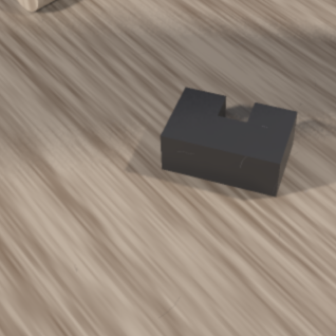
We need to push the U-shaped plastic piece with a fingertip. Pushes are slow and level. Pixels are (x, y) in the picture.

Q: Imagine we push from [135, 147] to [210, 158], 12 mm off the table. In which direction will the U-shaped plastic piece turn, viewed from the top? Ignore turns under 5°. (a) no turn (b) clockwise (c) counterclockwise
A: c
